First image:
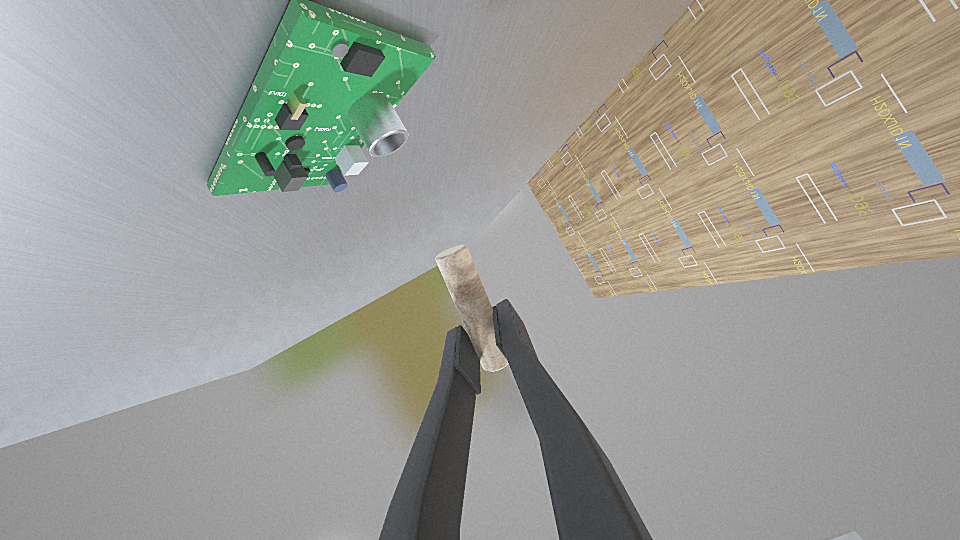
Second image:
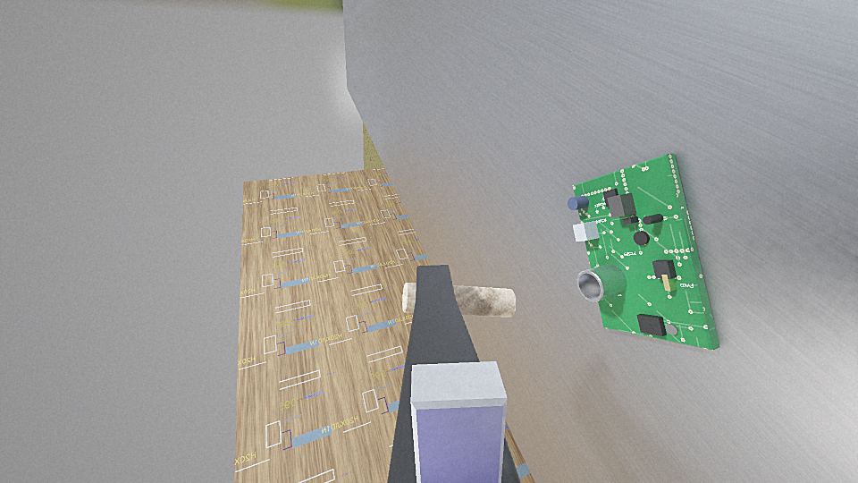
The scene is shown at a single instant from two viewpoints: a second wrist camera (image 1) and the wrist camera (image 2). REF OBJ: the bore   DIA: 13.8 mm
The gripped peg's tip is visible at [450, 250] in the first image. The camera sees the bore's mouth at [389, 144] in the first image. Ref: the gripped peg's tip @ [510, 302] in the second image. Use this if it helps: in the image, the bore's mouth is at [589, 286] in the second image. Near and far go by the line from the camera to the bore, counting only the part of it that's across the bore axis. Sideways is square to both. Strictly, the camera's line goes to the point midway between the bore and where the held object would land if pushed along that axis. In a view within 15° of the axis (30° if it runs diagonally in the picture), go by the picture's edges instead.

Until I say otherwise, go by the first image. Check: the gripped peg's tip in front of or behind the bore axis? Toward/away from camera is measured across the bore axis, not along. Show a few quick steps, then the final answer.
The first image: leading end at [450, 250], bore at [389, 144]
The second image: leading end at [510, 302], bore at [589, 286]
Let g be the gap along the axis, d the offset away from the first image's camera, and s the offset to the right in the first image
s ≈ -0.4 mm
In the first image it looks 44.1 mm out along the axis: 0.91 g + 0.41 d = 44.1
In the second image it looks -2.7 mm across the axis (down is positive): -0.8 d + 0.6 s = -2.7
Solving: g = 47.1 mm, d = 3.1 mm
=> behind
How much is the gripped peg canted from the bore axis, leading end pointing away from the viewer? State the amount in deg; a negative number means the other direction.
-16
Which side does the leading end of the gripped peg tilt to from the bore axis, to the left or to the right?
right
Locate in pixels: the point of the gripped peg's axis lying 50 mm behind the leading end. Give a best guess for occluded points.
[496, 358]
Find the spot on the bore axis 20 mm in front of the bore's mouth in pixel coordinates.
[415, 189]
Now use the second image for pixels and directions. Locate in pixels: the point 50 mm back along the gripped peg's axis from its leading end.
[408, 297]
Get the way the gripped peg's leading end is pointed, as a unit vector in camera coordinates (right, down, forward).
[0.98, 0.09, 0.17]
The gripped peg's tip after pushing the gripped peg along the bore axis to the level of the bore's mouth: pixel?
[584, 281]
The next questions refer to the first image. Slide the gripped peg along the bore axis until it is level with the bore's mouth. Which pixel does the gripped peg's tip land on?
[390, 148]
